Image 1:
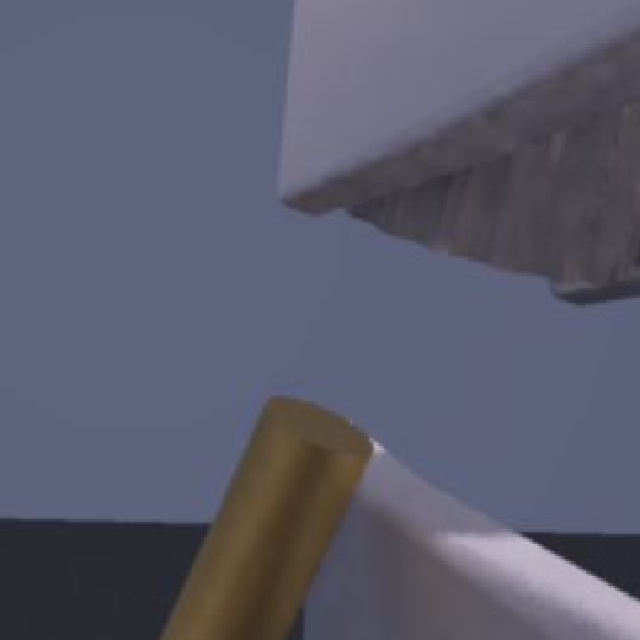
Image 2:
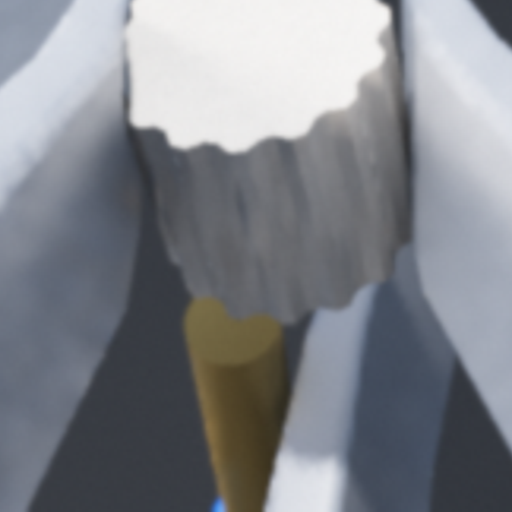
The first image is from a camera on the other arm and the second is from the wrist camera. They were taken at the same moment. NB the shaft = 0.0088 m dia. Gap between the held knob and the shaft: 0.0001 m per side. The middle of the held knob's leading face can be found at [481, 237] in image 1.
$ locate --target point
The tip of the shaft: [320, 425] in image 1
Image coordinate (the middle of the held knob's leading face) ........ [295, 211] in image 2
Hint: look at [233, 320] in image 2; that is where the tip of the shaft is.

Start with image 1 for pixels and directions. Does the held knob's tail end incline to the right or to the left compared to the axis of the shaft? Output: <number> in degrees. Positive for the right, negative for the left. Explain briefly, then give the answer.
Leading end at [481, 237]
10 mm back along its center line: [517, 108]
If it were straight, that would be at [537, 116]
The difference has a component of 21.9 px to the left
At about 13.79 px/mm, that's 21.9 / 13.79 = 1.6 mm
Its tail end leans asin(1.6 / 10) = 9° that way, so its leading end points to the right
Answer: -9
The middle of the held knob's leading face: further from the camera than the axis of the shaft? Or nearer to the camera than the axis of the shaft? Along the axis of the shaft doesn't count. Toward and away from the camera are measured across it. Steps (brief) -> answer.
Image 1: leading end at [481, 237], shaft at [320, 425]
Image 2: leading end at [295, 211], shaft at [233, 320]
Let g be the gap along the axis, d the offset away from image 1's camera, and s the offset to the right in image 1
s ≈ 5.0 mm
In image 1 it looks 17.8 mm out along the axis: 0.95 g + 0.31 d - 0.01 s = 17.8
In image 2 it looks 6.8 mm across the axis (right is positive): 0.75 d + 0.66 s = 6.8
Solving: g = 17.3 mm, d = 4.7 mm
Answer: Further
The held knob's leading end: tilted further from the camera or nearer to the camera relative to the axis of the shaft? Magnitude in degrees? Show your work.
Leading end at [481, 237]
10 mm back along its center line: [517, 108]
If it were straight, that would be at [537, 116]
The difference has a component of 0.4 px further from the camera
At about 1.59 px/mm, that's 0.4 / 1.59 = 0.3 mm
Its tail end leans asin(0.3 / 10) = 2° that way, so its leading end points nearer to the camera
Answer: Nearer, 2°
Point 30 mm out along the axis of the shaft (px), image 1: [486, 59]
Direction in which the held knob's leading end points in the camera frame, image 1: [-0.23, 0.95, 0.20]
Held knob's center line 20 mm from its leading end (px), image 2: [252, 54]
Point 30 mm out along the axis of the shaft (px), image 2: [201, 138]
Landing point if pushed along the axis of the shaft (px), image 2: [307, 310]
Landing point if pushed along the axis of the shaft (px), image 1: [388, 436]
